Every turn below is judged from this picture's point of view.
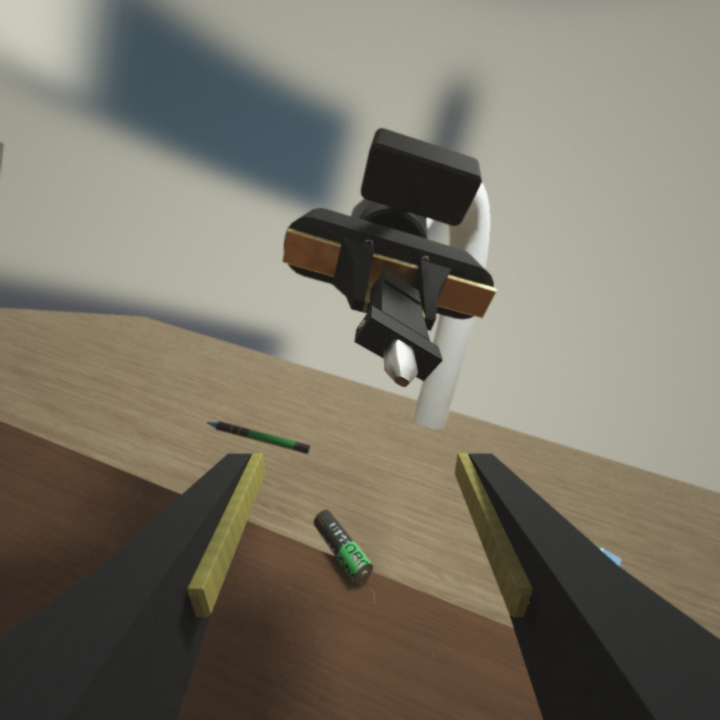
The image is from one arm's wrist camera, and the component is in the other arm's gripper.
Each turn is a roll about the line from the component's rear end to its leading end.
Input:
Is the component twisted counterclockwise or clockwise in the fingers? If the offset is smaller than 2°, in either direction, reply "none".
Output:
clockwise
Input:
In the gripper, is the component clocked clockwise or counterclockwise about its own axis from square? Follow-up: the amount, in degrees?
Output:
17° clockwise
